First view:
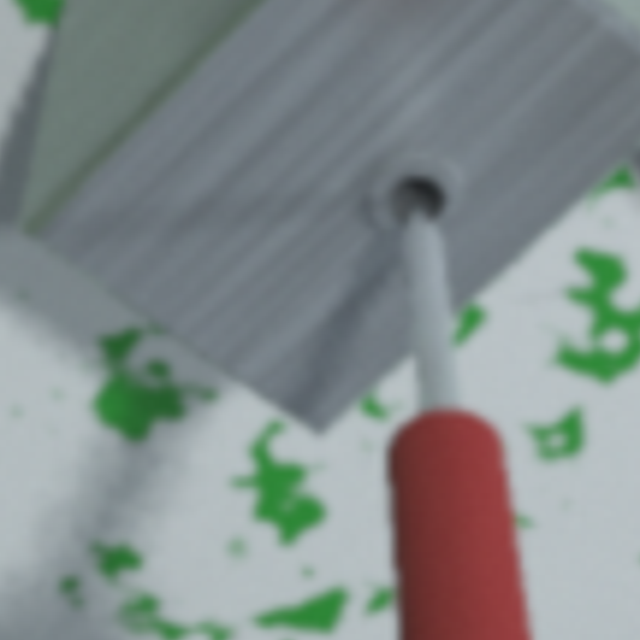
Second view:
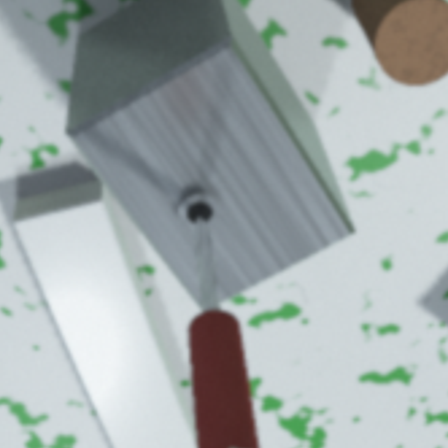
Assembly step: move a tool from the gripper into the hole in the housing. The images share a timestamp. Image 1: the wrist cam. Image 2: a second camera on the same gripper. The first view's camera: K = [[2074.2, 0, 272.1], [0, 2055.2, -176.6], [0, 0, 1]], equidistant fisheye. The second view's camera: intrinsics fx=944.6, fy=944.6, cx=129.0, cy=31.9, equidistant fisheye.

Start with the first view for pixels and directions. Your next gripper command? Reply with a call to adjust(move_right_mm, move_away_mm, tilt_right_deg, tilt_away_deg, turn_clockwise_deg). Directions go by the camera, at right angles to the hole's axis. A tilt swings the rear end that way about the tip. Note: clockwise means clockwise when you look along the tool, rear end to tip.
adjust(0.0, 0.0, 0, 0, 0)
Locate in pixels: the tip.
(418, 210)
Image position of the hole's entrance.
(416, 200)
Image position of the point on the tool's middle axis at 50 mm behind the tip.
(459, 593)
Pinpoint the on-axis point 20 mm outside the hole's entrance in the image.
(431, 330)
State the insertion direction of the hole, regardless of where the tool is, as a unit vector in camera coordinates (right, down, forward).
[0.00, -0.36, 0.93]
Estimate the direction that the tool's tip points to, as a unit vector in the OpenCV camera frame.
[0.00, -0.36, 0.93]
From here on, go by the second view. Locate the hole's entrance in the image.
(199, 212)
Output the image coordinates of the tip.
(200, 217)
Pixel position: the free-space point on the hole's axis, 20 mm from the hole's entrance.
(206, 272)
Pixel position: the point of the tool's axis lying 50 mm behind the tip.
(221, 393)
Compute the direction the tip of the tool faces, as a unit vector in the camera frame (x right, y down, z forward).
[0.00, -0.36, 0.93]
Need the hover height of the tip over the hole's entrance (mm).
1.6 mm
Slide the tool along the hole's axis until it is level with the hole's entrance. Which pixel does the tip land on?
(199, 212)
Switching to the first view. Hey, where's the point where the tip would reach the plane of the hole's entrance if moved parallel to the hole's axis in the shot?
(416, 200)
